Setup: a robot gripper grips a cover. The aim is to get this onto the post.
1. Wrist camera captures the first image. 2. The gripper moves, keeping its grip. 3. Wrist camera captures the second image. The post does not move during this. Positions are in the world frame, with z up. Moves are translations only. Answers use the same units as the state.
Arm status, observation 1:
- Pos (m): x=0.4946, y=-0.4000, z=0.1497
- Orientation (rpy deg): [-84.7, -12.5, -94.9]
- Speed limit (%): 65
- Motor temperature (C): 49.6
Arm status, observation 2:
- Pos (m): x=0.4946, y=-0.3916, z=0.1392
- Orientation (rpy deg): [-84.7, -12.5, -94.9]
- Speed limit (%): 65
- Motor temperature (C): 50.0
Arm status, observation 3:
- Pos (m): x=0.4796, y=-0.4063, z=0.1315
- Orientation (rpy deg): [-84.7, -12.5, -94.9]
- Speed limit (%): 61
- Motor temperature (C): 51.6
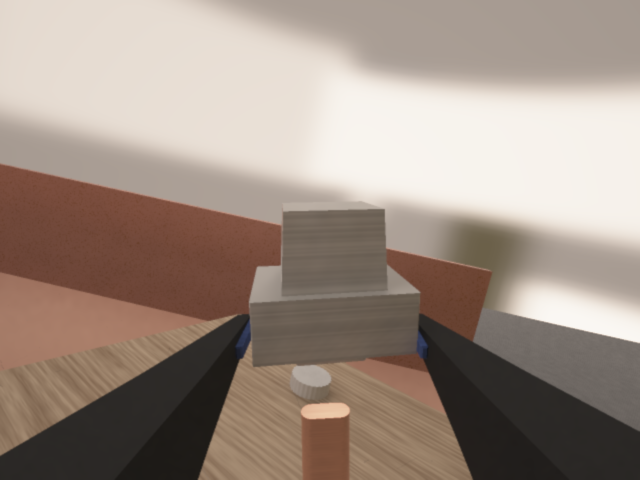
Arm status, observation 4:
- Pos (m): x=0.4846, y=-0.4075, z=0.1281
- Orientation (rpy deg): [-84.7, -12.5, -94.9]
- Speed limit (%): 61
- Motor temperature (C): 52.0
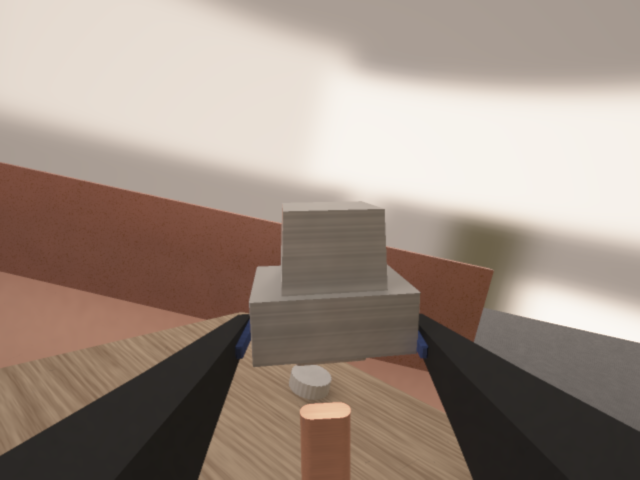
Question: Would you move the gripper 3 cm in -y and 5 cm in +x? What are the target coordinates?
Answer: x=0.5346, y=-0.4375, z=0.1281
